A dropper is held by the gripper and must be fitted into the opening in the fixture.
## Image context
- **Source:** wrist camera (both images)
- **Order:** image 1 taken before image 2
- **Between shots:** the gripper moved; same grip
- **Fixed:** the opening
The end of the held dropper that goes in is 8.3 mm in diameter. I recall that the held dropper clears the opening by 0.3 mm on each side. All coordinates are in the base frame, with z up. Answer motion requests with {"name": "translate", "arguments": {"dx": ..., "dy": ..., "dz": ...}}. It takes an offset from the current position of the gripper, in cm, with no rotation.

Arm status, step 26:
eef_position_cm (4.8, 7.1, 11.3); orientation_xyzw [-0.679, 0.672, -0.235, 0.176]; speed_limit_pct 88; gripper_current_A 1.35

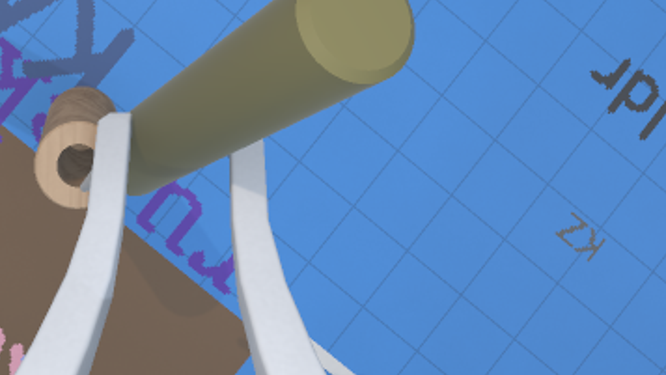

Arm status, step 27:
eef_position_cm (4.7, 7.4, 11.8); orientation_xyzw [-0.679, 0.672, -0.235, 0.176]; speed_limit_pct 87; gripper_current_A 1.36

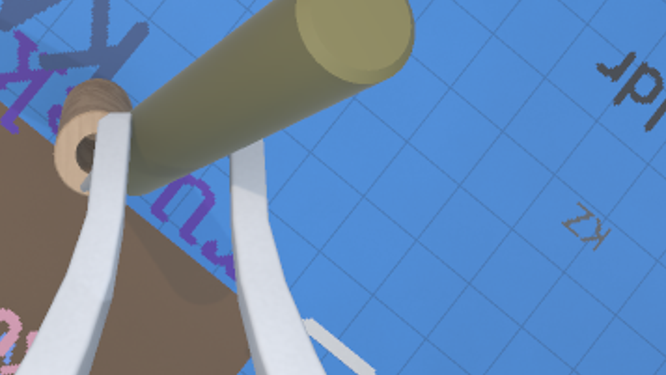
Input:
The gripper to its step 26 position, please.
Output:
{"name": "translate", "arguments": {"dx": 0.1, "dy": -0.3, "dz": -0.5}}
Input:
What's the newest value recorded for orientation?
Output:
[-0.679, 0.672, -0.235, 0.176]
